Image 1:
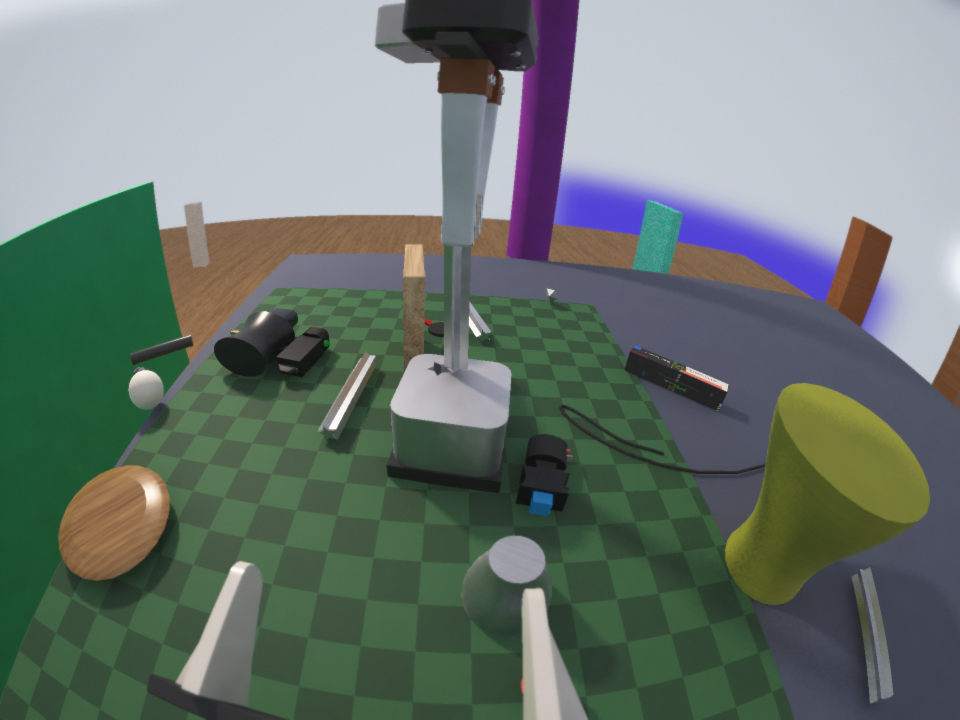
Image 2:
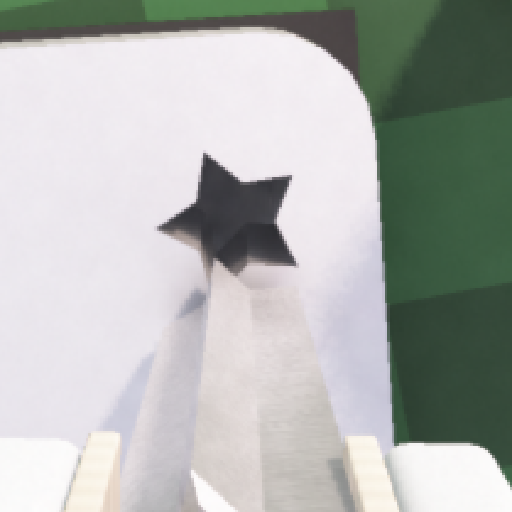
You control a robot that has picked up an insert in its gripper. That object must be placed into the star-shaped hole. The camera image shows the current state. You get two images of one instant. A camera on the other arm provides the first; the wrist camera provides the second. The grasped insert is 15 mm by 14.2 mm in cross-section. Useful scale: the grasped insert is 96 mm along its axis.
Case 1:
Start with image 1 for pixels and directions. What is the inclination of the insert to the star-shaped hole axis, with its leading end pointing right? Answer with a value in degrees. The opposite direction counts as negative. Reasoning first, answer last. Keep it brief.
Leading end at (456, 366)
50 mm back along its center line: (457, 291)
If it were straight, that would be at (461, 292)
The difference has a component of 3.9 px left
At about 1.77 px/mm, that's 3.9 / 1.77 = 2.2 mm
Its back end leans asin(2.2 / 50) = 3° that way, so its leading end points right
Answer: +3

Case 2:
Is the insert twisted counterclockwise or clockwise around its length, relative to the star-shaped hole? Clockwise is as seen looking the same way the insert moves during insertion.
clockwise

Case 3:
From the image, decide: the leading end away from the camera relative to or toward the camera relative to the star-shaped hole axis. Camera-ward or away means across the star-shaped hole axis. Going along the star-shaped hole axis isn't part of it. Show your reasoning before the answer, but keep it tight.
Leading end at (456, 366), star-shaped hole at (439, 368)
Gap along the axis ≈ 2.9 mm
Pushed straight in, it lands at (456, 370)
Its miss has a component of 1.5 px toward the camera
Scale that way ≈ 0.87 px/mm
Offset = 1.5 / 0.87 = 1.7 mm
Answer: toward
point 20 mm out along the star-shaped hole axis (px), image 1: (440, 340)
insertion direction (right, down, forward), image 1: [-0.09, 0.84, 0.53]
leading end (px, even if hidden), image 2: (236, 327)
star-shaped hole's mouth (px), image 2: (232, 224)
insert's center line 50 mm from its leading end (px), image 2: (237, 427)
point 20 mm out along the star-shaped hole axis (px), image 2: (232, 252)
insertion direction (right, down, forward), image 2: [0.02, -0.02, 1.00]
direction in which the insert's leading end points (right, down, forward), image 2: [0.02, 0.03, 1.00]
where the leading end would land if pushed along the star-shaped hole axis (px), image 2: (236, 322)

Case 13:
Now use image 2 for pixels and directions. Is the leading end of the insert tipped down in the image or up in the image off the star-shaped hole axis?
down

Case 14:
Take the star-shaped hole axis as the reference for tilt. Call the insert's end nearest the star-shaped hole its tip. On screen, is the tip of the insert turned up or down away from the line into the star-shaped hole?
down
